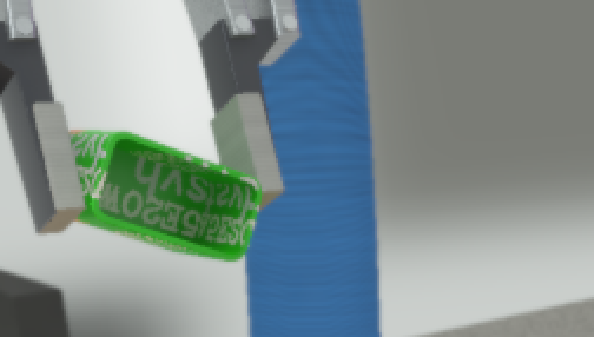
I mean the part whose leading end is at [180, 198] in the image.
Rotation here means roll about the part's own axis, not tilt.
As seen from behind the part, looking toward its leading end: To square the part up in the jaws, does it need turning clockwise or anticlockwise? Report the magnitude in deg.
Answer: Clockwise, 22°
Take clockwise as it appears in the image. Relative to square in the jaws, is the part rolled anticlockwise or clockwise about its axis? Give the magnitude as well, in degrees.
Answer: Clockwise, 22°
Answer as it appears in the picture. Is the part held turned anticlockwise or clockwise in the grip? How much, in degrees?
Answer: Clockwise, 22°
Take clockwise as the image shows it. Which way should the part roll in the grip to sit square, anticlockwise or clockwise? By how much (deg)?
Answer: Anticlockwise, 22°
